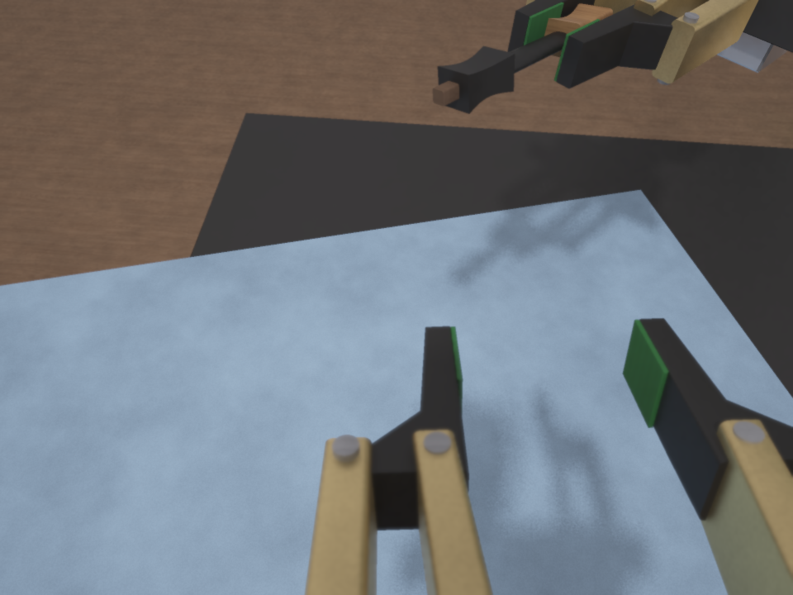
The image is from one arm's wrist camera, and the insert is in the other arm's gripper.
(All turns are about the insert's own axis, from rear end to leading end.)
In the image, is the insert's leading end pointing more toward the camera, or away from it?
Toward
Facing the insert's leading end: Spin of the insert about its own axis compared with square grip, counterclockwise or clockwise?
Counterclockwise
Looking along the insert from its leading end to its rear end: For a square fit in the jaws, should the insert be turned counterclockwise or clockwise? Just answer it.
Clockwise
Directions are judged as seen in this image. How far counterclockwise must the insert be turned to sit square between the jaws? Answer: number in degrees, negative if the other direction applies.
-13
